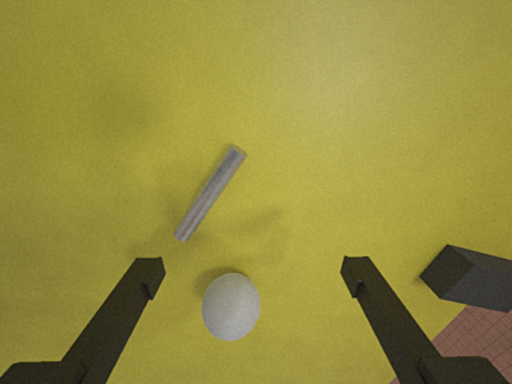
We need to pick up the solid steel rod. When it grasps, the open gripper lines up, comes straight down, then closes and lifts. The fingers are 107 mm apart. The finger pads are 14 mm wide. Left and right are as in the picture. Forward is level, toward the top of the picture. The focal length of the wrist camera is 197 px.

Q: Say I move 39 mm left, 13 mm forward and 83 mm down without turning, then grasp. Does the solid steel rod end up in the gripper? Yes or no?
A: Yes

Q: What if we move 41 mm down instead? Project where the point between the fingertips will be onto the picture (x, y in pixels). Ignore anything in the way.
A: (253, 225)

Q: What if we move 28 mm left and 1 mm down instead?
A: (208, 263)
